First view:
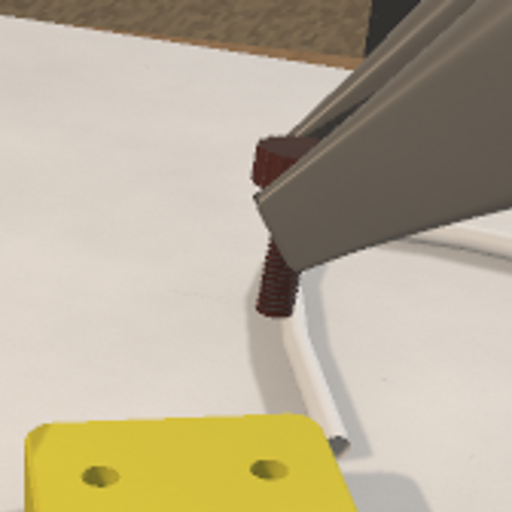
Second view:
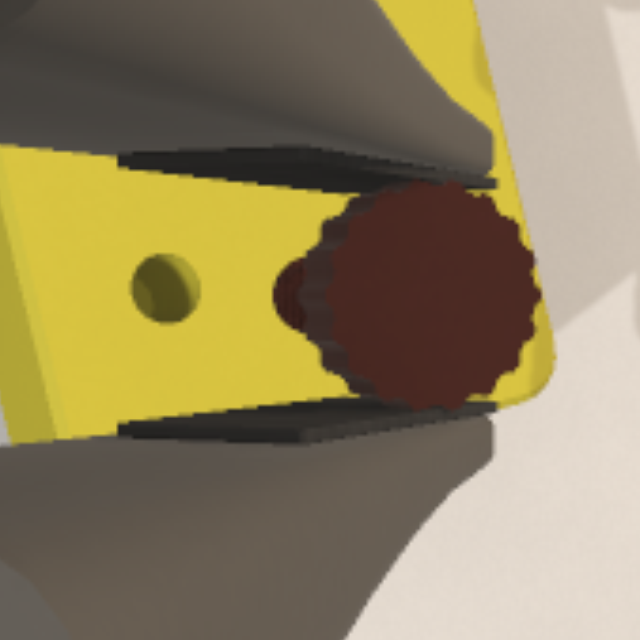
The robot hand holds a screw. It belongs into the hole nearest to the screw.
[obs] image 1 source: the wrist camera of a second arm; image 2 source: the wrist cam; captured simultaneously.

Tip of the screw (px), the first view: x=273, y=312
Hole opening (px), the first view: x=269, y=469
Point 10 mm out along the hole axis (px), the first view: x=276, y=414
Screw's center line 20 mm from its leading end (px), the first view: x=301, y=176
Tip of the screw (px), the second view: x=309, y=295
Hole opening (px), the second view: x=166, y=288
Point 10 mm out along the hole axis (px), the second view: x=206, y=273
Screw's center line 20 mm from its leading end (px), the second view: x=412, y=295
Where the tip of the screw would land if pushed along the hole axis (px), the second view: x=192, y=329
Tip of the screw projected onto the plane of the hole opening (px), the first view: x=255, y=457
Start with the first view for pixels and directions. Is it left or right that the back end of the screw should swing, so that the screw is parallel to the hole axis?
Left
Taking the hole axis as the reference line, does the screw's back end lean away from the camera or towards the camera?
Away
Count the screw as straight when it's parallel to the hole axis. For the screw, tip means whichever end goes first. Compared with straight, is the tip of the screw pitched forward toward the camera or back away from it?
The tip is pitched forward toward the camera.
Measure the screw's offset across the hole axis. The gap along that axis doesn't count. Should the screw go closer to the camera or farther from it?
Closer
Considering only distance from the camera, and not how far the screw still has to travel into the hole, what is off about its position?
It is too far from the camera
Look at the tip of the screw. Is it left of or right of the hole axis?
Left
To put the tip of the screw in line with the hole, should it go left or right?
Right
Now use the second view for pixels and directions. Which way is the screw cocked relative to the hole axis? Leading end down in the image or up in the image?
Up
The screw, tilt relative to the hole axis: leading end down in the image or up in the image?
Up
